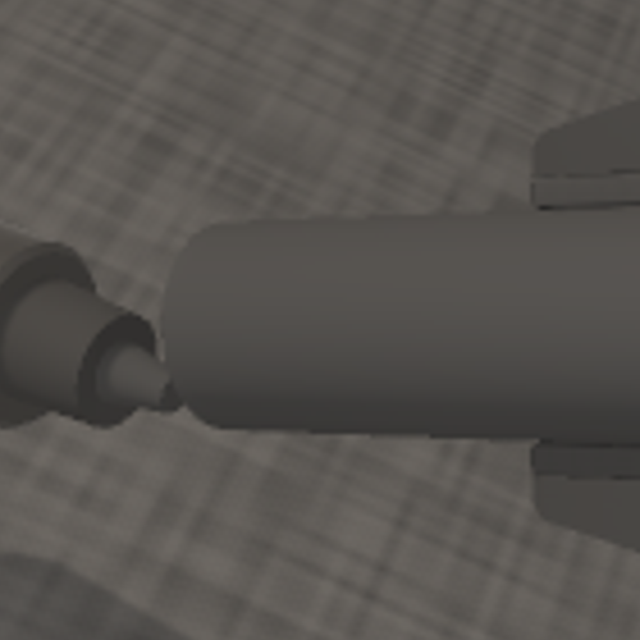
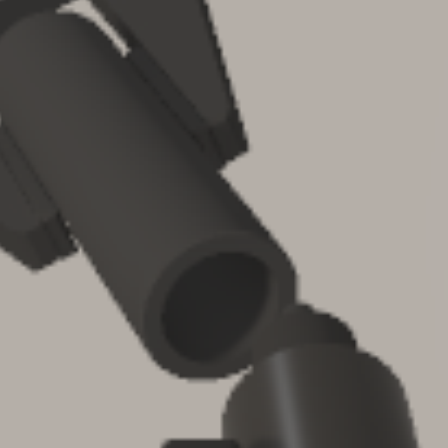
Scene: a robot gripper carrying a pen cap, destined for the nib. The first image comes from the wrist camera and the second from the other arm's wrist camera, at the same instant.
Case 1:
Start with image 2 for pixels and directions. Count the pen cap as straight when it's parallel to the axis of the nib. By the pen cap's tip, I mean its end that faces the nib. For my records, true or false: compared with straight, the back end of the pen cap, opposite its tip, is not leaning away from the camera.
False
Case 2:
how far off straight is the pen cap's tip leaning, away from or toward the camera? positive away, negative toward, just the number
-2°
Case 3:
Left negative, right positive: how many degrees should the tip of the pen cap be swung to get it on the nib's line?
-17°
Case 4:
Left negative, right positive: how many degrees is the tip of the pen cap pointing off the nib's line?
17°
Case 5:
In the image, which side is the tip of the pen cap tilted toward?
Right
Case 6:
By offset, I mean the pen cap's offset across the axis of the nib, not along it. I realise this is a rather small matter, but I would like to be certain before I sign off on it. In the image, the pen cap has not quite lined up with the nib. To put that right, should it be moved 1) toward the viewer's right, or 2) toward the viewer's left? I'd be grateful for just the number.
1
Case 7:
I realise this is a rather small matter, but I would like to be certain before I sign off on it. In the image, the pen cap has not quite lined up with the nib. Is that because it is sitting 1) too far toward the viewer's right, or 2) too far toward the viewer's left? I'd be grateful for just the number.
2
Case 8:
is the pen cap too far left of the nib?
yes
